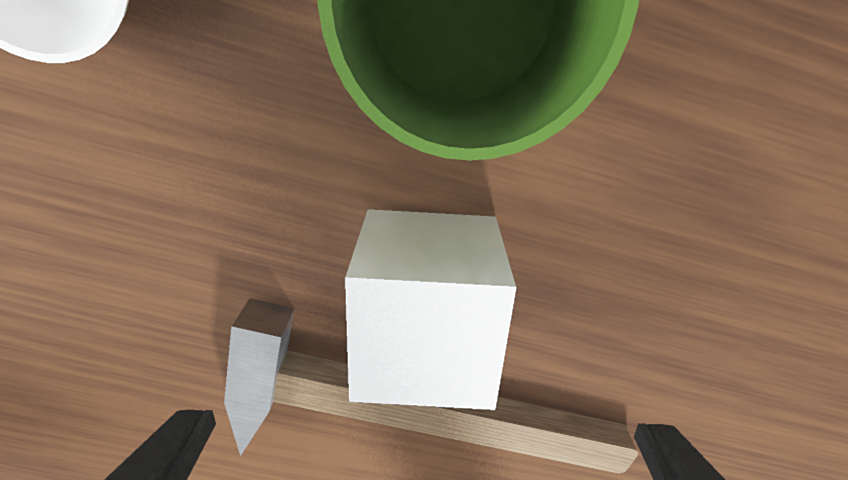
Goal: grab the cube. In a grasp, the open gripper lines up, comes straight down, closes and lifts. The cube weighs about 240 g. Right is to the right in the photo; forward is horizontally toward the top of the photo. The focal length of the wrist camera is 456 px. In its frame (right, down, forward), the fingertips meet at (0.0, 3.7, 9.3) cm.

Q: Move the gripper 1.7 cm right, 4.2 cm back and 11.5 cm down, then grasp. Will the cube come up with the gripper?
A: No.
